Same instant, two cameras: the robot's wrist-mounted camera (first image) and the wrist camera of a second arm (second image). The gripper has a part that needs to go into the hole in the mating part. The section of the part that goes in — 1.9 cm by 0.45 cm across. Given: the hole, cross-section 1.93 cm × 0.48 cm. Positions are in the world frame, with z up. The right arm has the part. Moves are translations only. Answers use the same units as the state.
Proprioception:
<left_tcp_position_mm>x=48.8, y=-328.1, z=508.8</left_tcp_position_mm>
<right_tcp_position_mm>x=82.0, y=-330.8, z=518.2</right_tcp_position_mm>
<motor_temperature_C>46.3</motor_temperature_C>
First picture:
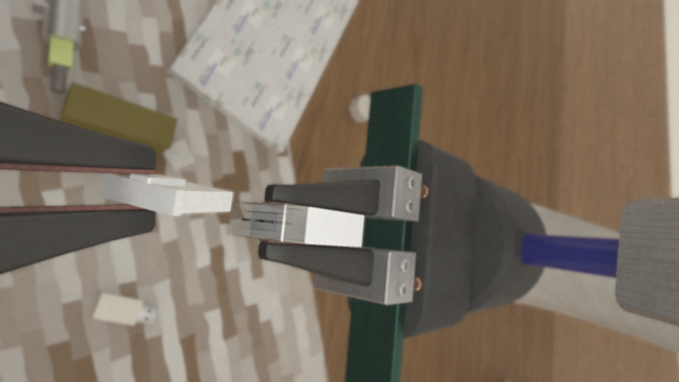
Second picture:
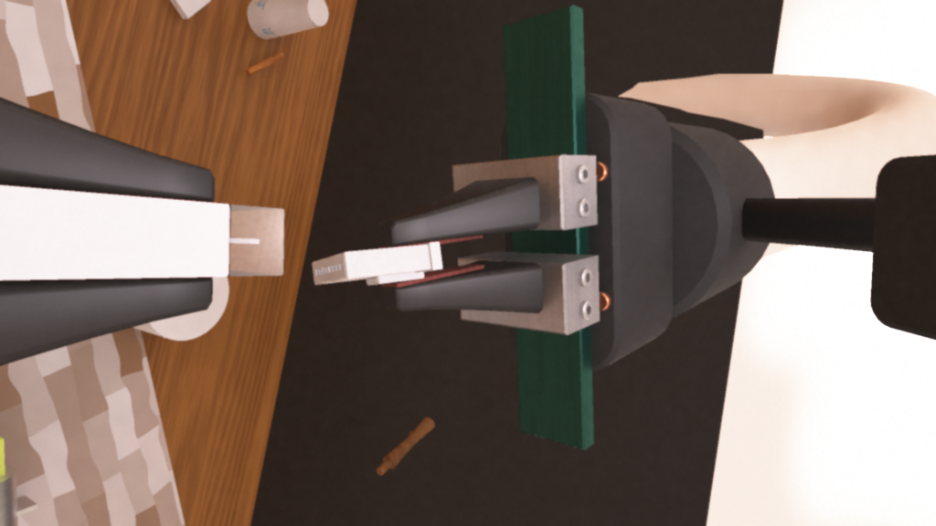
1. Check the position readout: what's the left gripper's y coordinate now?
-328.1

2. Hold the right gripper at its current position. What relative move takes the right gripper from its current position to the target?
x=0.0, y=0.0, z=0.0
